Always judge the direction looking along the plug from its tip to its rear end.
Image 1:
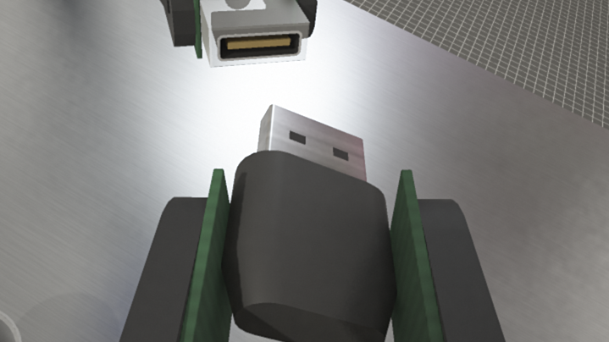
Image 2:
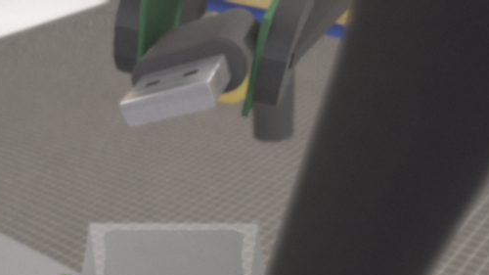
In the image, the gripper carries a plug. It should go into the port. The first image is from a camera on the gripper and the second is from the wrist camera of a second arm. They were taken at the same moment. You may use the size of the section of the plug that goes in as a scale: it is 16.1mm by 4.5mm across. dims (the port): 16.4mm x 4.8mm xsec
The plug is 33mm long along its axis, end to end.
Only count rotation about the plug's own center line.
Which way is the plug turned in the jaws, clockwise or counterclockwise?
Counterclockwise
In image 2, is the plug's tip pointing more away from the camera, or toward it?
Toward
